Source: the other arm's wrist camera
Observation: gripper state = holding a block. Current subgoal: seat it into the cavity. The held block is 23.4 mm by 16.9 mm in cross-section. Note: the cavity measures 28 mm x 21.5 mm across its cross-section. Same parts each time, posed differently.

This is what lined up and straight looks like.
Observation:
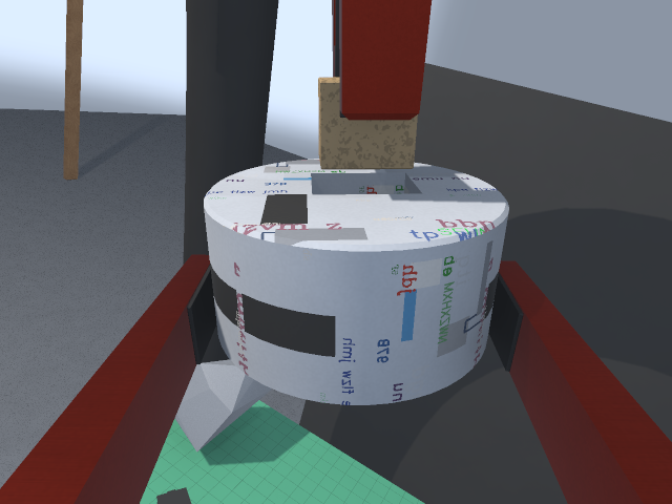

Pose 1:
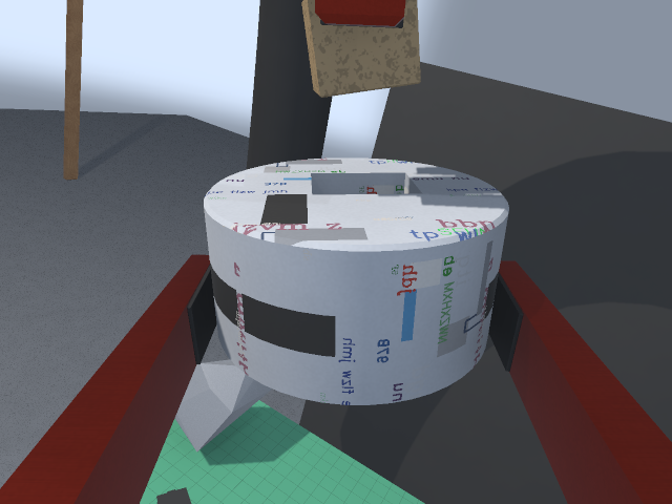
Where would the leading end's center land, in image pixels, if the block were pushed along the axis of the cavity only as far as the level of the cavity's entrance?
(361, 186)

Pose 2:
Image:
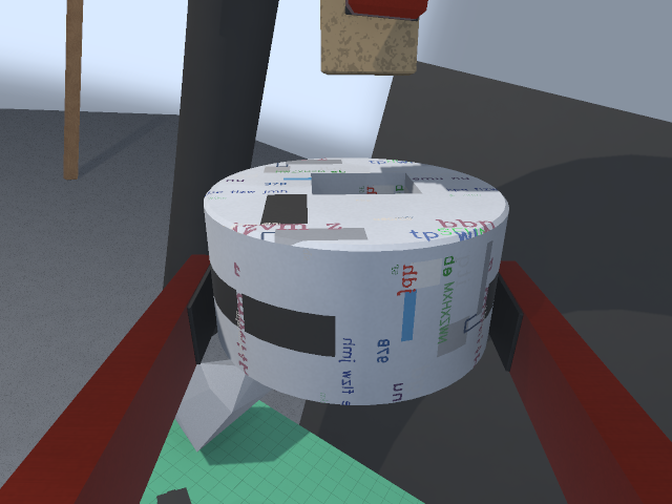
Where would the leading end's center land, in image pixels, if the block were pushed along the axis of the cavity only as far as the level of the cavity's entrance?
(364, 176)

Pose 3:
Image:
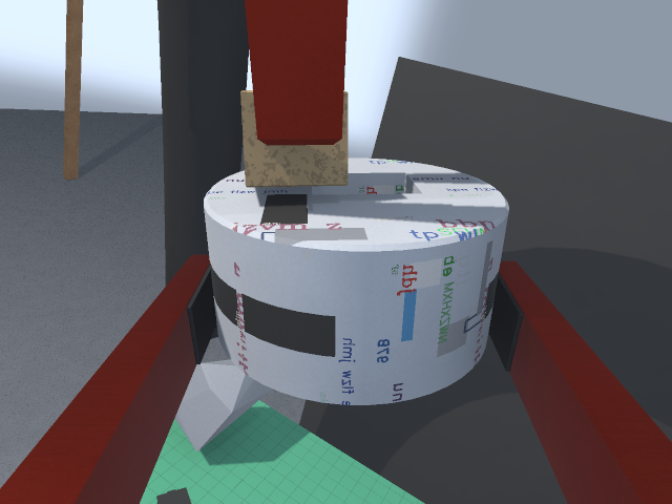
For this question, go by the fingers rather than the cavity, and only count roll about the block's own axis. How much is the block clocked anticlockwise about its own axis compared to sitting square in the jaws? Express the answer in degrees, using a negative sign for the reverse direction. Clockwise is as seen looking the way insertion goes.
4.2
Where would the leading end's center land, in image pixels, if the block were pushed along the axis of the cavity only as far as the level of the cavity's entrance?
(295, 194)

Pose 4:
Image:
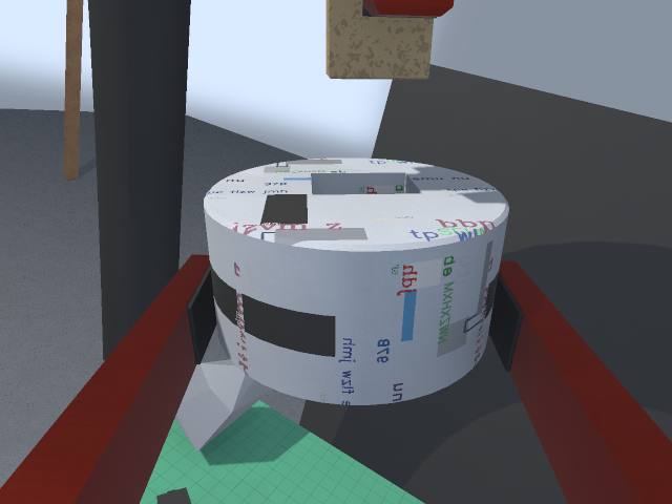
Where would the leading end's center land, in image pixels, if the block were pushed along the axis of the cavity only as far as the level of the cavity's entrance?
(370, 182)

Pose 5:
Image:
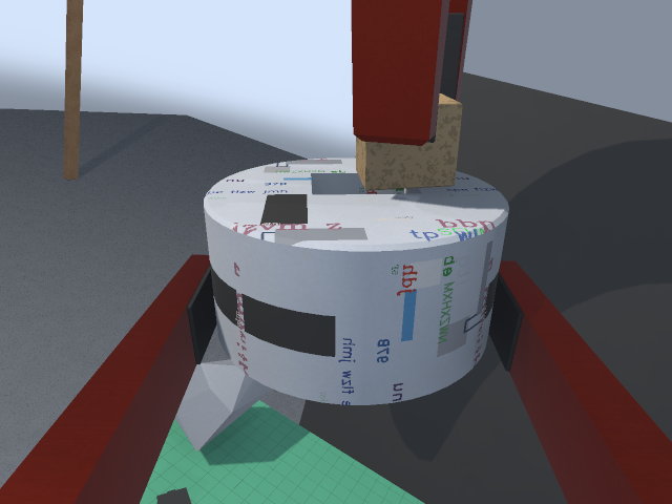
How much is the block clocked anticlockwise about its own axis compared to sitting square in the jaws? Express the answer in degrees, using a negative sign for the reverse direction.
27.7
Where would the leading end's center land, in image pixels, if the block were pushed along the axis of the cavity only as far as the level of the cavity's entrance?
(402, 182)
